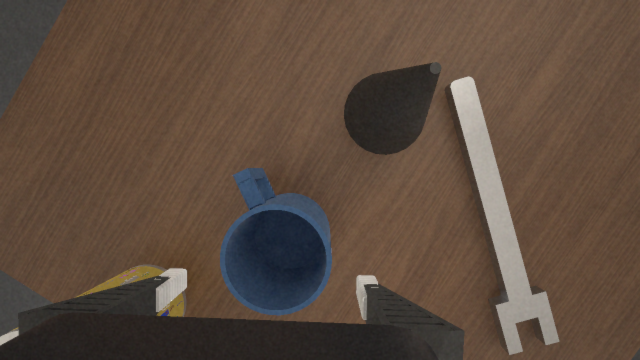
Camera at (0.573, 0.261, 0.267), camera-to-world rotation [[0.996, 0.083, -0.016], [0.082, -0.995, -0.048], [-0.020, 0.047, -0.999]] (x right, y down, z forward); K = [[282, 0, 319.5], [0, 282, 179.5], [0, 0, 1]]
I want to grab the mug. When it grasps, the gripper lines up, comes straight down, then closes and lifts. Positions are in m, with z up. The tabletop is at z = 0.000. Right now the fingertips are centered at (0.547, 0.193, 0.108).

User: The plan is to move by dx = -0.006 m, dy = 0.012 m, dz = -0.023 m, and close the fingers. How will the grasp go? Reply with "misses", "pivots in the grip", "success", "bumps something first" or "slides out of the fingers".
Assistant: misses

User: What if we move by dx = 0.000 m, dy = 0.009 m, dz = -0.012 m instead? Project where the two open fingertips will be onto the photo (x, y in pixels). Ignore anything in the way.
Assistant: (197, 257) and (355, 263)

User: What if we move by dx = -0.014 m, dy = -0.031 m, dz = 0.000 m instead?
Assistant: (160, 327) and (327, 334)

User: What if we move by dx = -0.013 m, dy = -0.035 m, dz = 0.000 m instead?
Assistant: (162, 335) and (329, 342)

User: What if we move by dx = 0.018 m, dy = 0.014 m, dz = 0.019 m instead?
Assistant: (204, 269) and (397, 276)
